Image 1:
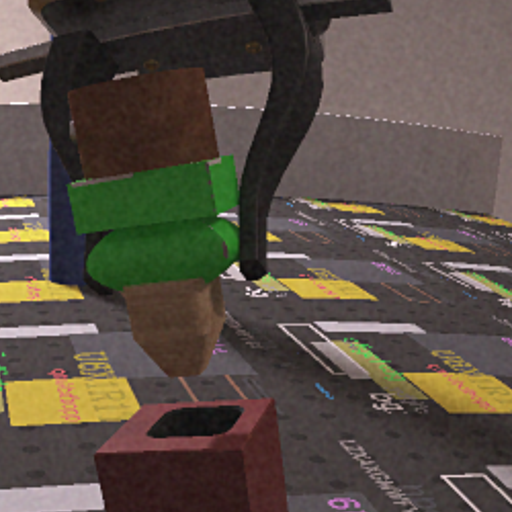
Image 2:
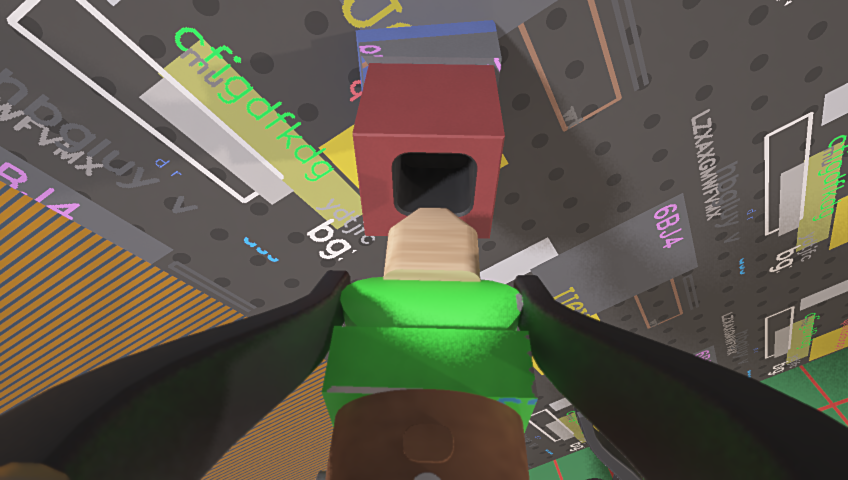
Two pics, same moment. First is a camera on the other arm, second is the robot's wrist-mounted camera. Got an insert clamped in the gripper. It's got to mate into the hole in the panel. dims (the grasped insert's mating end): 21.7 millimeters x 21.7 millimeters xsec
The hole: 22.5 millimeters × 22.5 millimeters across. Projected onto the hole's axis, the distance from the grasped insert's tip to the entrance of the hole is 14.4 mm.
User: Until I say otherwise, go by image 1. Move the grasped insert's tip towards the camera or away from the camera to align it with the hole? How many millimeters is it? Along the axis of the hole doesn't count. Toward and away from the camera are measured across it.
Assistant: 0.0 mm
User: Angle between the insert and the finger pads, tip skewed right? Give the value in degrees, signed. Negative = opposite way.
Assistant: 0
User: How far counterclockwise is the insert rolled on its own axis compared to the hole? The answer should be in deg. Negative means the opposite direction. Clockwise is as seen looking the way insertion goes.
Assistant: 0
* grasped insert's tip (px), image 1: [187, 371]
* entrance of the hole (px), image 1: [196, 421]
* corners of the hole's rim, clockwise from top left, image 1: [170, 409], [245, 405], [224, 434], [144, 437]
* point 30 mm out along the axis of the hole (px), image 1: [178, 316]
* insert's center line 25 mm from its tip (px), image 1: [172, 282]
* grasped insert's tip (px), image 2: [433, 220]
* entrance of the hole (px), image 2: [434, 186]
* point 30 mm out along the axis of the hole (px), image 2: [432, 264]
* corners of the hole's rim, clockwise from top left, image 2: [393, 154], [475, 155], [469, 215], [397, 214]
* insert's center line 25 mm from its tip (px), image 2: [431, 294]
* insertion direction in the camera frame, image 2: [0.03, -0.72, 0.69]
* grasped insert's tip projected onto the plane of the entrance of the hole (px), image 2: [434, 186]
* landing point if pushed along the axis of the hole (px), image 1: [196, 421]
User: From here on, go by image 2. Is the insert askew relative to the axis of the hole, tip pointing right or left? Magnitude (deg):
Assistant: 0°
